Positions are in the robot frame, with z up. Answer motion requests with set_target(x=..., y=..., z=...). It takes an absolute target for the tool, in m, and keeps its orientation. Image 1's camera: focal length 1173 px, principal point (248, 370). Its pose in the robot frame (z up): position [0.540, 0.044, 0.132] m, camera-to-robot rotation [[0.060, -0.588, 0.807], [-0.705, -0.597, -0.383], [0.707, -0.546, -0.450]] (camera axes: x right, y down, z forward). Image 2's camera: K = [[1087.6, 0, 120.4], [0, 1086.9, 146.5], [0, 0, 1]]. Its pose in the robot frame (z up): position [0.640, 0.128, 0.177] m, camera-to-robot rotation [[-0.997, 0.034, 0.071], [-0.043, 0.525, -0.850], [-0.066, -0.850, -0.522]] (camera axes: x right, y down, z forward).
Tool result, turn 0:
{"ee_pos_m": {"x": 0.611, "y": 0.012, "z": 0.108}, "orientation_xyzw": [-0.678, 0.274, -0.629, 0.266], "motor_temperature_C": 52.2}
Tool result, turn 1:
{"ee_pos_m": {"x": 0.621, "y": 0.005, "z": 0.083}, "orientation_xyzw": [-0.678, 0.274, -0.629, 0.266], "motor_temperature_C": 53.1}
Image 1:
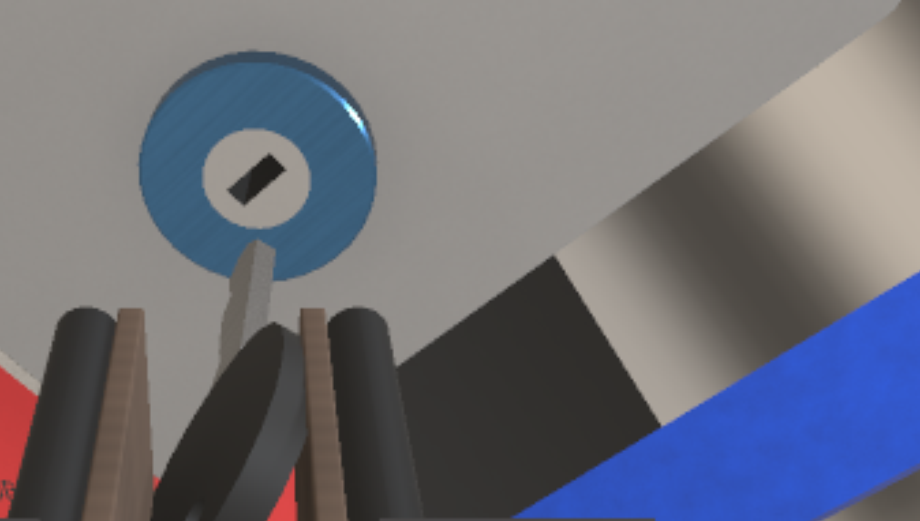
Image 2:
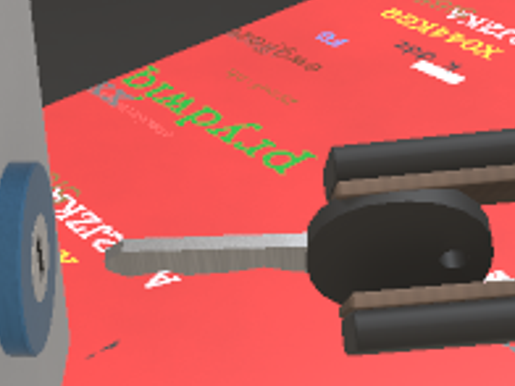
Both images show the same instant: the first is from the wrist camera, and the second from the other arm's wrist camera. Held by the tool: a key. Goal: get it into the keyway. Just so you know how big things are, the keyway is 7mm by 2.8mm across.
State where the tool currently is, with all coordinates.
{"x": 0.621, "y": 0.005, "z": 0.083}

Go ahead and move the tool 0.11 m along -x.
set_target(x=0.511, y=0.005, z=0.083)
